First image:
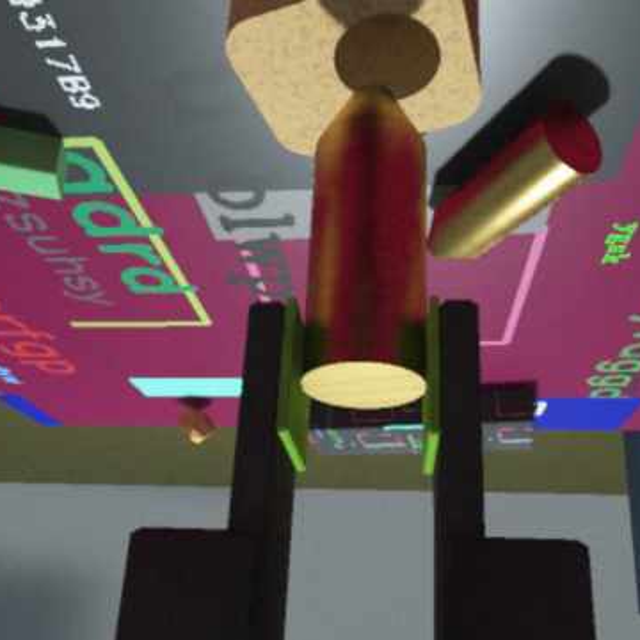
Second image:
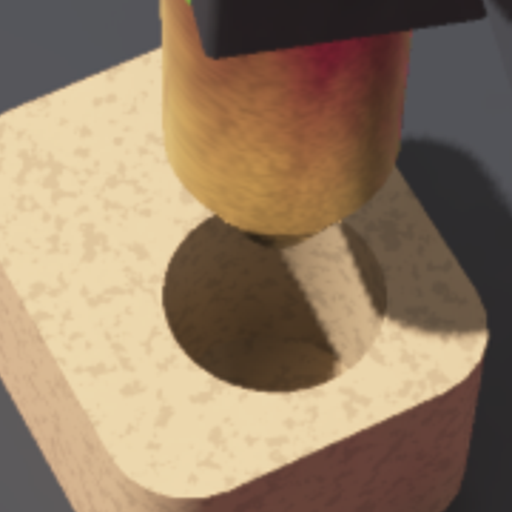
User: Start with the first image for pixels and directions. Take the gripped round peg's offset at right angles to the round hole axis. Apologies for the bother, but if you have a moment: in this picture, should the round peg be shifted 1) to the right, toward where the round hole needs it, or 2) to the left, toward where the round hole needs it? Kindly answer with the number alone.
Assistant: 1

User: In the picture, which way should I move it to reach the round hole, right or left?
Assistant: right

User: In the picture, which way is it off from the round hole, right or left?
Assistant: left
